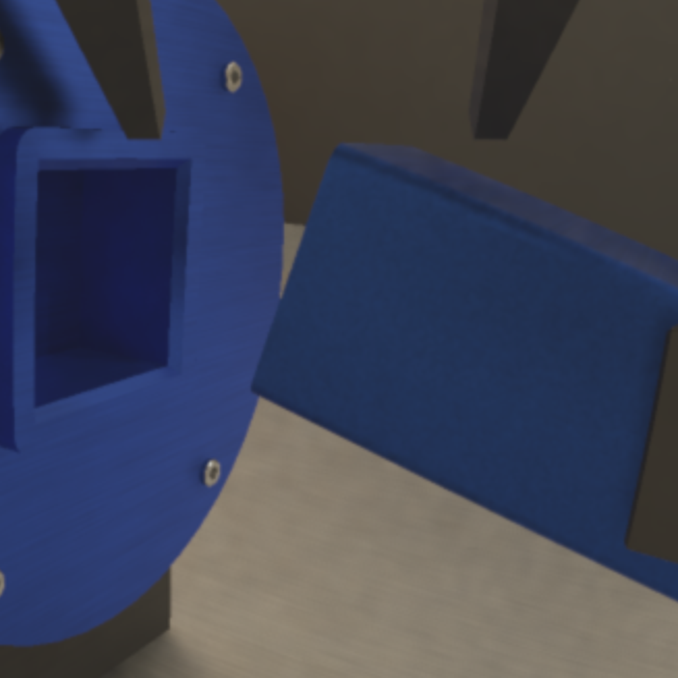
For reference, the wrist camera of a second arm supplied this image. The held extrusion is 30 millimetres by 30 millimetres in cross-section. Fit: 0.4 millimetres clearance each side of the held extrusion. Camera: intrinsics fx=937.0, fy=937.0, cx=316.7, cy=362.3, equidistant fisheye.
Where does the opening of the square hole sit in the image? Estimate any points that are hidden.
(117, 280)
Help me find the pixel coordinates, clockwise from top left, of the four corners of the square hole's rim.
(46, 171), (185, 168), (176, 367), (42, 410)
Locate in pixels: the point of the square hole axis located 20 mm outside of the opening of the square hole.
(240, 299)
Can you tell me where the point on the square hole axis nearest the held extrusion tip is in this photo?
(332, 313)
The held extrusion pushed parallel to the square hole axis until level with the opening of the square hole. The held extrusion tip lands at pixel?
(122, 233)
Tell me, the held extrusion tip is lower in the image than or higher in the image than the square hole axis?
Higher
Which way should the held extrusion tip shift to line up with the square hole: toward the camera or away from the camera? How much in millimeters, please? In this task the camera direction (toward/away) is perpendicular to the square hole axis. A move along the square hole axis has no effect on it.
Away, 0.5 mm
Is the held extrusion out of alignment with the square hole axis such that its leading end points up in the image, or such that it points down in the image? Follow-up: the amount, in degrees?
Up, 15°
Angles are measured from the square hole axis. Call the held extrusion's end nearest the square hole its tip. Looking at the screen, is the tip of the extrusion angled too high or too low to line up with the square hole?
Too high
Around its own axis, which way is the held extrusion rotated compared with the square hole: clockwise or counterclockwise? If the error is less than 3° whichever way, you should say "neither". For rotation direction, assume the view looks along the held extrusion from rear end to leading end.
neither
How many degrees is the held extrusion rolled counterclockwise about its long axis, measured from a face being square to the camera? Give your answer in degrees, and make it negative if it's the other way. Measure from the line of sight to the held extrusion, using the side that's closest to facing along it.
+14
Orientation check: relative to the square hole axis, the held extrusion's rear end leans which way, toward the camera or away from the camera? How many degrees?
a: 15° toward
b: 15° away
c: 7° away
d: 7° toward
c
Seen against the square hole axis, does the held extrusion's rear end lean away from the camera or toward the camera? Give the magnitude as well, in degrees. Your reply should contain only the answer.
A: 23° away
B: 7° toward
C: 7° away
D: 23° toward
C
